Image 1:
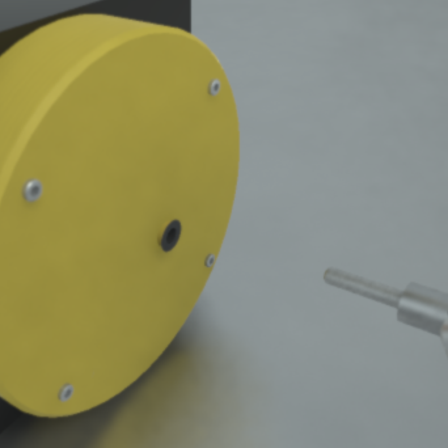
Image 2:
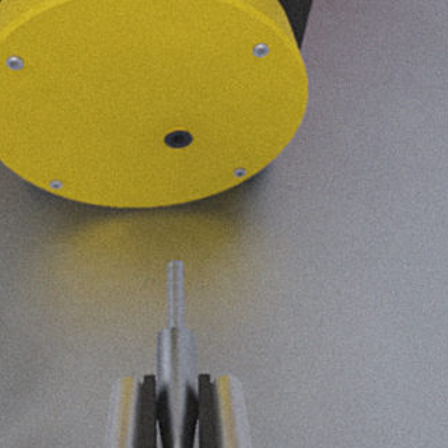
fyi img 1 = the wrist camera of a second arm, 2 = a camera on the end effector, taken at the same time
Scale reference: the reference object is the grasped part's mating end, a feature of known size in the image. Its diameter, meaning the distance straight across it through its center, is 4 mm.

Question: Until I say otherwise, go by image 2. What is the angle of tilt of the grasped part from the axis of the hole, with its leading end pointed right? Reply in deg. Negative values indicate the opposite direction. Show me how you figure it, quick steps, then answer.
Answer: Leading end at [175, 262]
30 mm back along its center line: [177, 395]
If it were straight, that would be at [186, 398]
The difference has a component of 8.5 px left
At about 4.83 px/mm, that's 8.5 / 4.83 = 1.8 mm
Its back end leans asin(1.8 / 30) = 3° that way, so its leading end points right
Final answer: 3

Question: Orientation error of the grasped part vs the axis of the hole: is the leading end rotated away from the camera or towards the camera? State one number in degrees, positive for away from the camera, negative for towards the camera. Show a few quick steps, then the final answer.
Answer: If it were straight, the grasped part would be seen about 66° from end-on
It's seen about 61° from end-on
Its back end leans 66 - 61 = 5° towards the camera, so its leading end points away from the camera
Final answer: 5

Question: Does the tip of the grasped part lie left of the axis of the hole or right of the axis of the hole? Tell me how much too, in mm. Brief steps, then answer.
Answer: Leading end at [175, 262], hole at [178, 139]
Gap along the axis ≈ 47.2 mm
Pushed straight in, it lands at [164, 119]
Its miss has a component of 12.4 px left
Scale that way ≈ 3.1 px/mm
Offset = 12.4 / 3.1 = 4.0 mm
Final answer: 4.0 mm left

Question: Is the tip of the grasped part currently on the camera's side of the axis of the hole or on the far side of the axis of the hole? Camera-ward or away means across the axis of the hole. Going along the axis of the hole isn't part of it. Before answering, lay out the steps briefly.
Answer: Image 2: leading end at [175, 262], hole at [178, 139]
Image 1: leading end at [326, 274], hole at [171, 235]
Let g be the gap along the axis, d the offset away from image 2's camera, and s the offset to the right in image 2
s ≈ -4.0 mm
In image 2 it looks 30.4 mm out along the axis: 0.79 g + 0.62 d + 0.01 s = 30.4
In image 1 it looks -5.1 mm across the axis (down is positive): 0.72 d - 0.69 s = -5.1
Solving: g = 47.1 mm, d = -10.9 mm
Final answer: Camera's side
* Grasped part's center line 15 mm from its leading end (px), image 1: [391, 296]
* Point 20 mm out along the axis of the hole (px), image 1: [232, 260]
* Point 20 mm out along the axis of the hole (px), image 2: [183, 191]
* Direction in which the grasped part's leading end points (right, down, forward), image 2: [-0.01, -0.69, 0.73]
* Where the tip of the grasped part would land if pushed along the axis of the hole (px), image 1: [160, 210]
